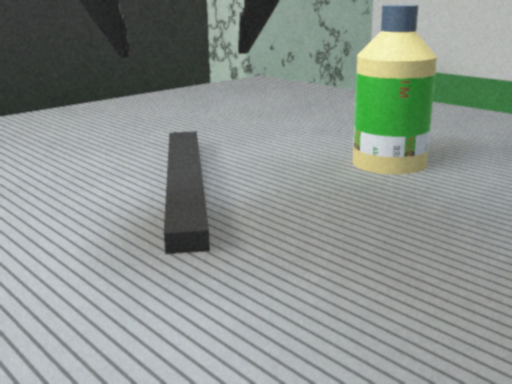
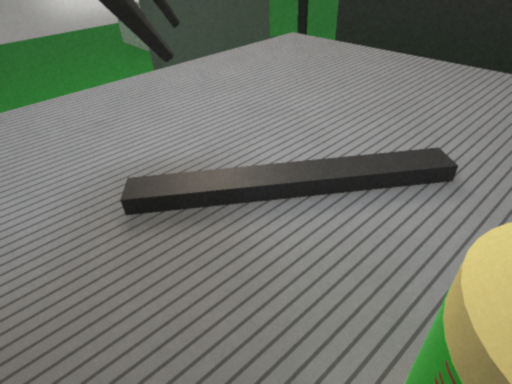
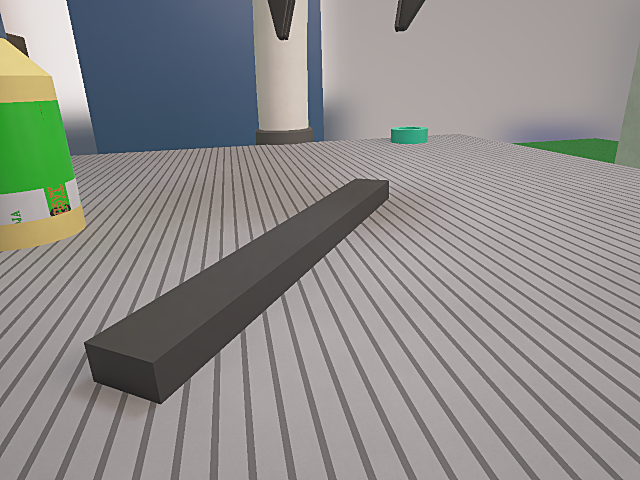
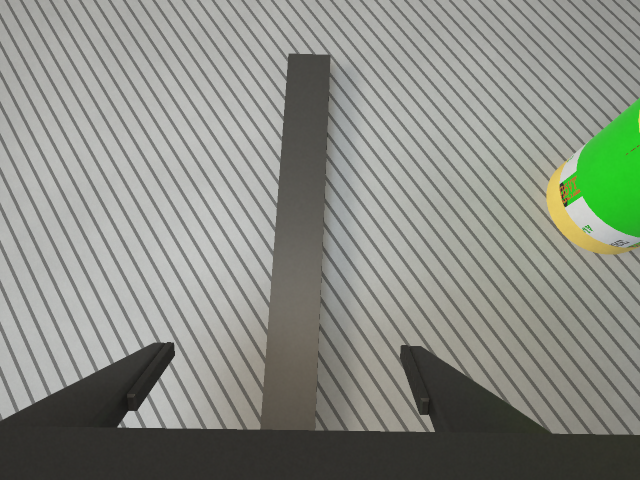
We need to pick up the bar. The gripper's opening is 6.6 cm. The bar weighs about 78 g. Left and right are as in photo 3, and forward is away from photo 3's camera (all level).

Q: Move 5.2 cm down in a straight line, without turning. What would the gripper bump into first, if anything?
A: Nothing
